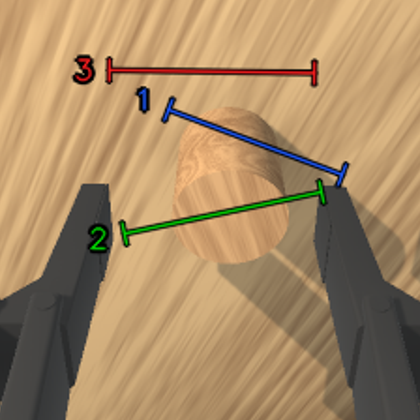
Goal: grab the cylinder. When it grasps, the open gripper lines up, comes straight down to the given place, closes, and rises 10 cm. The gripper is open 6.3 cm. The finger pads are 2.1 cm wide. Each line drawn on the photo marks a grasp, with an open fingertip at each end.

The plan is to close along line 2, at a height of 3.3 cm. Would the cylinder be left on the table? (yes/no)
no
